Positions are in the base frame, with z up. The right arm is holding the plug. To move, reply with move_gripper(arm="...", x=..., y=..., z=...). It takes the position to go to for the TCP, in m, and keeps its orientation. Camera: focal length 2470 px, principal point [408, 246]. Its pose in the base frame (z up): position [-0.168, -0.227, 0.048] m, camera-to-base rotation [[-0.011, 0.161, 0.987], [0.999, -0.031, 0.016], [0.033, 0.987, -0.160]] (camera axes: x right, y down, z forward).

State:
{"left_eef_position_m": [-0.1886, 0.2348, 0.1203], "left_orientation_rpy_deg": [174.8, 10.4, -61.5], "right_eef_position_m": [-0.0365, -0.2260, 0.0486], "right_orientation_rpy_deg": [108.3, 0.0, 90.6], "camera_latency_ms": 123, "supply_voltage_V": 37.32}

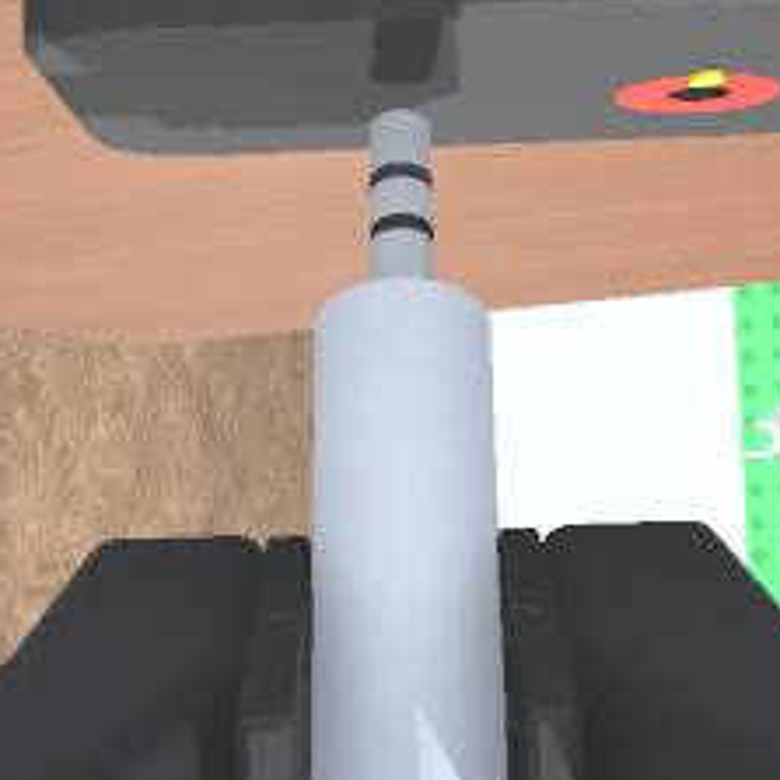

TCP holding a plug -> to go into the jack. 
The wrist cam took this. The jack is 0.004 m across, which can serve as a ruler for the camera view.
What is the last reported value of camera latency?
123 ms
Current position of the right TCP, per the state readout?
[-0.0365, -0.2260, 0.0486]
